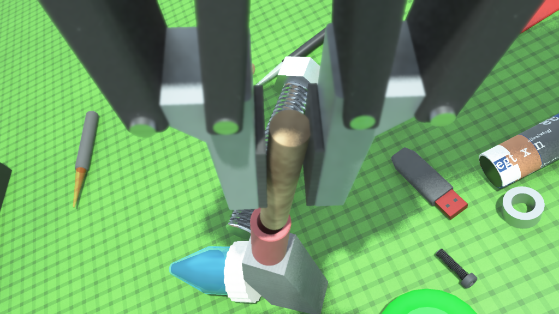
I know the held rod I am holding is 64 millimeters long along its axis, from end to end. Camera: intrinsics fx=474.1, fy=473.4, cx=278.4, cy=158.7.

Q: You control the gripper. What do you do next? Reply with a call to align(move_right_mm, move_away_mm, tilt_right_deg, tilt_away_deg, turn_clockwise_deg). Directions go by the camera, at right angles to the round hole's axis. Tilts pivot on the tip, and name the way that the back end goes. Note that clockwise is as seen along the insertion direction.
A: align(-1.1, -0.1, -2, 2, 0)
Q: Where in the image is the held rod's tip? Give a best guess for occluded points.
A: (274, 216)
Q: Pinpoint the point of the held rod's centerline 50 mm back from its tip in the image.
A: (285, 154)
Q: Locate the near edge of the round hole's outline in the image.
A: (269, 234)
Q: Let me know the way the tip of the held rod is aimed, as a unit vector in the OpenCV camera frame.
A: [-0.07, 0.43, 0.90]
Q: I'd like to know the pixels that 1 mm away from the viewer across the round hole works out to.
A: 2.6
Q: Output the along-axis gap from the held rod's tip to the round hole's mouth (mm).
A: 5.2 mm
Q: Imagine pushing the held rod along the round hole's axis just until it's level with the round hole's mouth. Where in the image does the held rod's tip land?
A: (273, 221)
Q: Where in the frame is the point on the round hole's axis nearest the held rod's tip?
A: (271, 216)
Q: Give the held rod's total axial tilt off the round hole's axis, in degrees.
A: 2.6°
